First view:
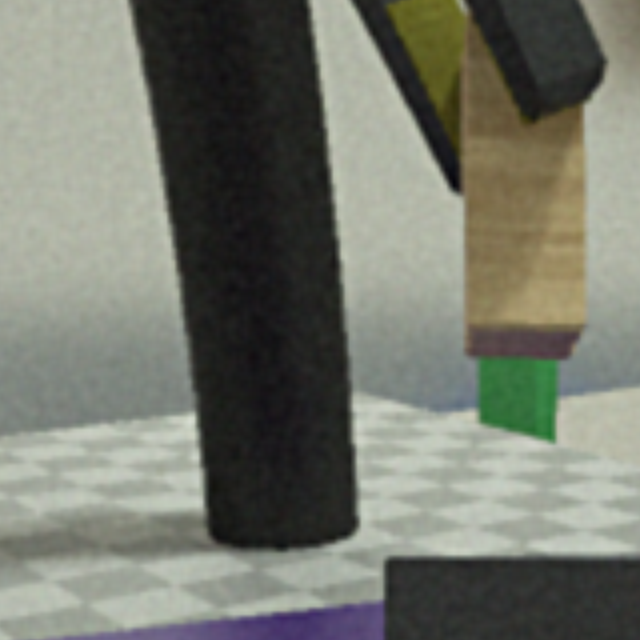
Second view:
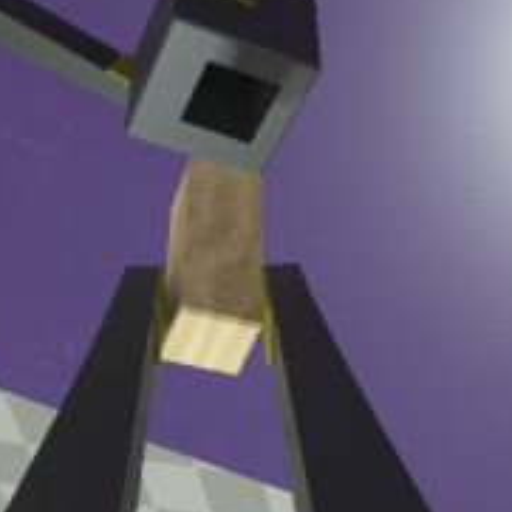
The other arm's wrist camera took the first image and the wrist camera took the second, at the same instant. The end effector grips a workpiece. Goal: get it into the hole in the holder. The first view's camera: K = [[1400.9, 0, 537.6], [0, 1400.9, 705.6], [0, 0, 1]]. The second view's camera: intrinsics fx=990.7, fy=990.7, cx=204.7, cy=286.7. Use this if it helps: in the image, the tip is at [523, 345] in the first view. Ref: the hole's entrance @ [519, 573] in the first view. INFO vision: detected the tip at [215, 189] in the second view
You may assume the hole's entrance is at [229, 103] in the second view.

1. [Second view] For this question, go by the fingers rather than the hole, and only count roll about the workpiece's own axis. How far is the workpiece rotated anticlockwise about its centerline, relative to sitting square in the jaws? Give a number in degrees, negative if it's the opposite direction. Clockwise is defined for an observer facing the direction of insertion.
-17

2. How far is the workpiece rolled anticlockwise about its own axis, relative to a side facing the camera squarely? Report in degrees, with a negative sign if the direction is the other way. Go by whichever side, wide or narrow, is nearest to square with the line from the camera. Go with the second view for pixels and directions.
-15

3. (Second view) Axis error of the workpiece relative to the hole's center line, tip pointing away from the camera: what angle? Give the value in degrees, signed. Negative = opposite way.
0

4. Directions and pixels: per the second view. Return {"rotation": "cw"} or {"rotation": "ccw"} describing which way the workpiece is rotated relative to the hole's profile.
{"rotation": "ccw"}

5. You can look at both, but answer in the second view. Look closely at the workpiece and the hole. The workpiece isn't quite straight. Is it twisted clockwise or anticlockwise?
anticlockwise
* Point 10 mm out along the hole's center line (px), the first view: [519, 496]
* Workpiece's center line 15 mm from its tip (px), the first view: [522, 229]
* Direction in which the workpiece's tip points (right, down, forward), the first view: [0.01, 1.00, -0.02]
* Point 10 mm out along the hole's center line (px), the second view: [229, 131]
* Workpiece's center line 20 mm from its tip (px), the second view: [213, 259]
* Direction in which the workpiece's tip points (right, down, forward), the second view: [0.03, -0.73, 0.69]
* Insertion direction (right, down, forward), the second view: [0.03, -0.73, 0.69]
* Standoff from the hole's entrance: 29.0 mm
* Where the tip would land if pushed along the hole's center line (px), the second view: [218, 102]
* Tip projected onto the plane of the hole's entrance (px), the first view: [524, 570]

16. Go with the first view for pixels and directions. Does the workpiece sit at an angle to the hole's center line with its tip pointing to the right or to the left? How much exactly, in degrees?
0 deg

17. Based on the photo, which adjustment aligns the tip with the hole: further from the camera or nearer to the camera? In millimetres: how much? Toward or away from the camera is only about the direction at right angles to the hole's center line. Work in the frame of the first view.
2.3 mm further
